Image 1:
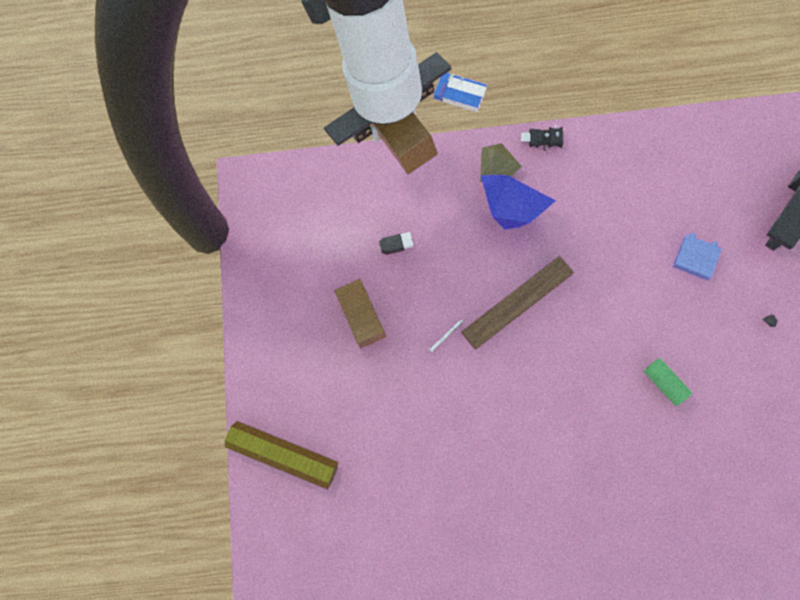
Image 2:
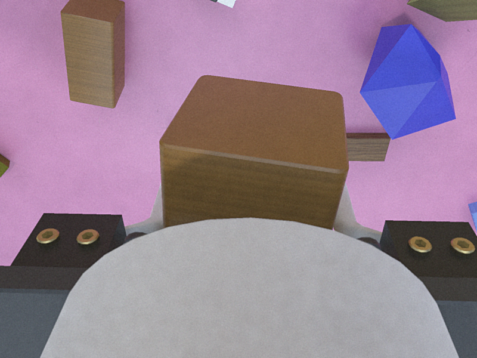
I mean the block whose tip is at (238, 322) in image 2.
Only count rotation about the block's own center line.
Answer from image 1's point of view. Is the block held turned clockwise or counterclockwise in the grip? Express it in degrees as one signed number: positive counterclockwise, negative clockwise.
7
